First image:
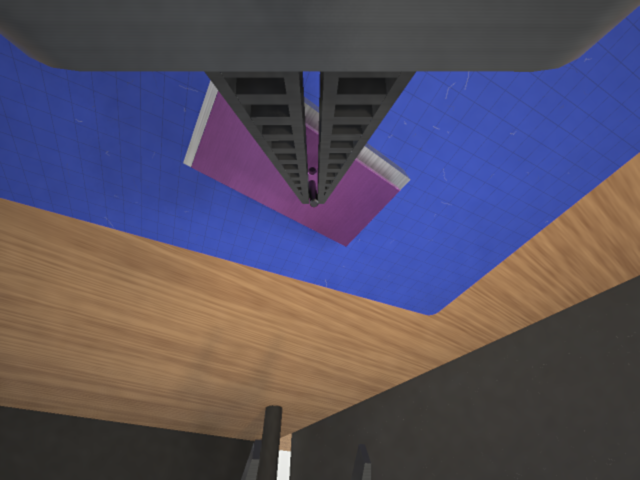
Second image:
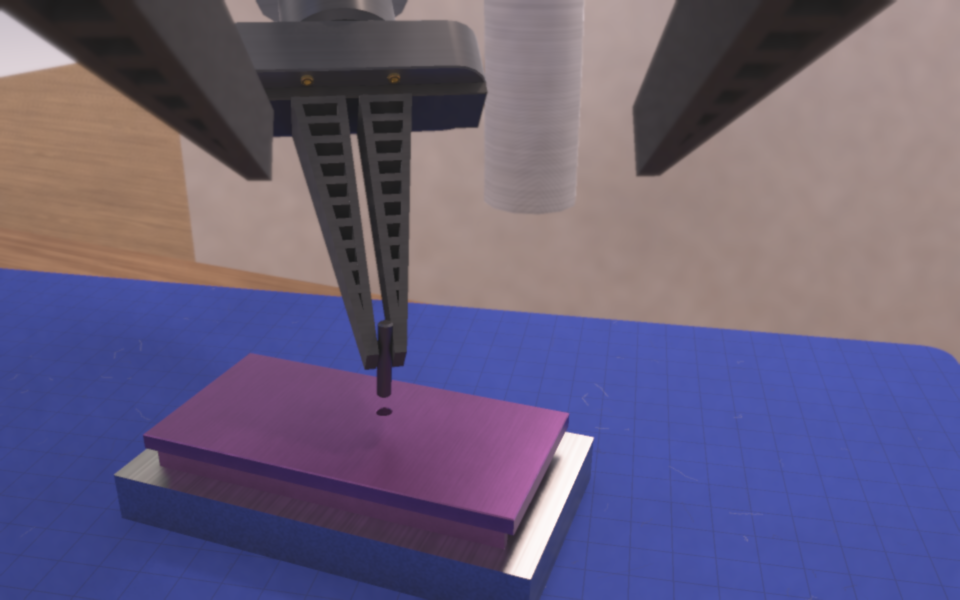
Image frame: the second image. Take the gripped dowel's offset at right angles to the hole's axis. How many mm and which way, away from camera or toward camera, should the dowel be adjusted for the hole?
4.5 mm away from the camera.
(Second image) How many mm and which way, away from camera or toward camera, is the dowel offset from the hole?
4.5 mm toward the camera.
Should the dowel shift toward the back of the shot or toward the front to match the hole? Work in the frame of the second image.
Toward the back
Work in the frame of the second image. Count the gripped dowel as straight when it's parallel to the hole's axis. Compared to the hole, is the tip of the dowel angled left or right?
Left.
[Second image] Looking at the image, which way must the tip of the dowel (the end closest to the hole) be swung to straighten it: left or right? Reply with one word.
right
